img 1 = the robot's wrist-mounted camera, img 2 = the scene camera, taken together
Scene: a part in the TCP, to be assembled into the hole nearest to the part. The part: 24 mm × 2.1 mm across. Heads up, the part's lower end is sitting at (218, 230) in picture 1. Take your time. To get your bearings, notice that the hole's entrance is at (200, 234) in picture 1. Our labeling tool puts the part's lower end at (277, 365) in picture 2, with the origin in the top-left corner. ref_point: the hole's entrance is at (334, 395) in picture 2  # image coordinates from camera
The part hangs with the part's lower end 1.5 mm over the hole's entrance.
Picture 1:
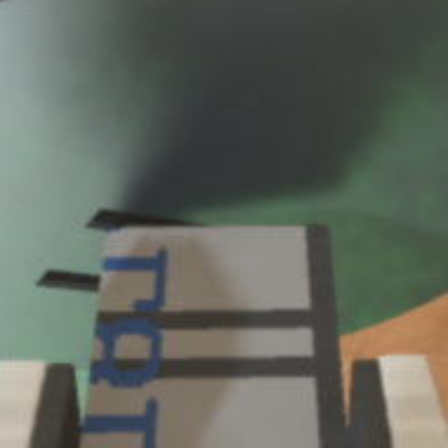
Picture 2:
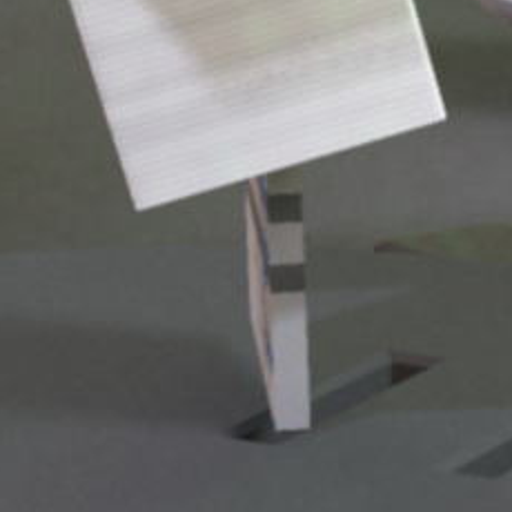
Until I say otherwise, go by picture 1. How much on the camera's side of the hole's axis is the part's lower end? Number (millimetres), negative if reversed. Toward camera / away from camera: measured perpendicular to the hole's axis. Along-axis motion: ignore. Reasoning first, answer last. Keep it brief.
Picture 1: leading end at (218, 230), hole at (200, 234)
Picture 2: leading end at (277, 365), hole at (334, 395)
Let g be the gap along the axis, d the offset away from picture 1's camera, and s the offset to the right in picture 1
s ≈ 2.0 mm
In picture 1 it looks -0.2 mm out along the axis: 0.9 g + 0.43 d = -0.2
In picture 2 it looks -3.7 mm across the axis (right is positive): 0.99 d - 0.11 s = -3.7
Solving: g = 1.5 mm, d = -3.5 mm
Answer: +3.5

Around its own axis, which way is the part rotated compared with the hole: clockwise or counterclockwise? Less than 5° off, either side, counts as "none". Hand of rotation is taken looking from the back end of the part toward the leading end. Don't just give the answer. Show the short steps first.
Across its leading end, its midline runs from (108, 231) to (328, 229)
Matched to the hole, that would run from (118, 200) to (311, 258)
So it's rolled about 30° counterclockwise
Answer: Counterclockwise

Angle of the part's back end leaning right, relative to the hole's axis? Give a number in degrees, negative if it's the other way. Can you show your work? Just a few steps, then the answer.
Leading end at (218, 230)
20 mm back along its center line: (215, 435)
If it were straight, that would be at (238, 440)
The difference has a component of 23.1 px left
At about 10.95 px/mm, that's 23.1 / 10.95 = 2.1 mm
Its back end leans asin(2.1 / 20) = 6° that way, so its leading end points right
Answer: -6

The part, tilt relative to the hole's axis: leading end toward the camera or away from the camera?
Away
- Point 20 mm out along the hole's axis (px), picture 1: (216, 436)
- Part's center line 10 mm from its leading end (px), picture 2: (272, 217)
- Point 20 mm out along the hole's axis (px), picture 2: (345, 87)
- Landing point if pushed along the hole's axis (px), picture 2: (276, 387)
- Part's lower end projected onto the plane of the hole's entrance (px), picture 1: (217, 217)
